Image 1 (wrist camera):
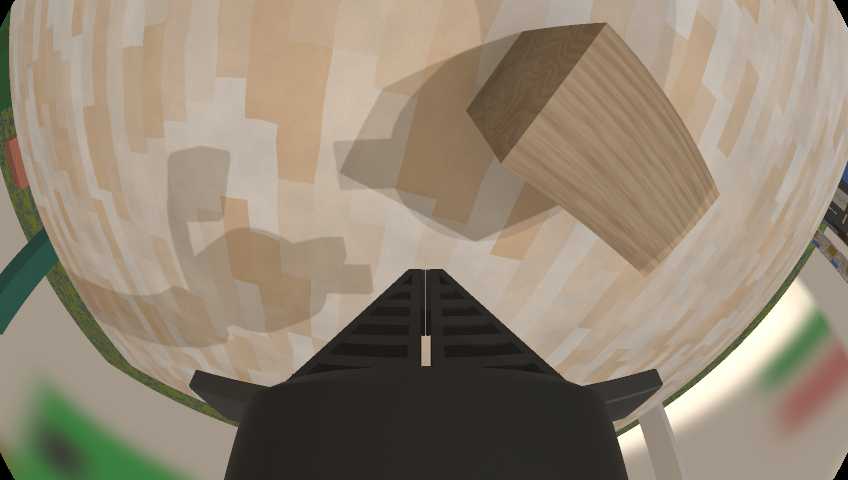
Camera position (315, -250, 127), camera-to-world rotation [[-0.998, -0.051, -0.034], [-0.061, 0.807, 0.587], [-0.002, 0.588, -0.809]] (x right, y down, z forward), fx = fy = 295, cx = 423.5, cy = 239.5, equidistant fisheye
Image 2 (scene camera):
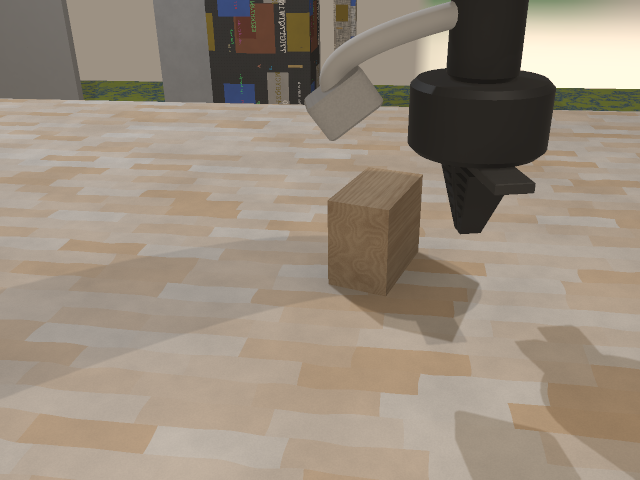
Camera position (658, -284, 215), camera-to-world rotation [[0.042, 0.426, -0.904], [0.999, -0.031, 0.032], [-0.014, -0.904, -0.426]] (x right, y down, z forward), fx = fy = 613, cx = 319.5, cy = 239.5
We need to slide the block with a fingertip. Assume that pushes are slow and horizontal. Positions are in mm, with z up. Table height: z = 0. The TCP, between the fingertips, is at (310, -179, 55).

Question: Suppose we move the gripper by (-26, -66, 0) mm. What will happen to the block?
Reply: It slides, and turns clockwise by about 35° (seen from above).
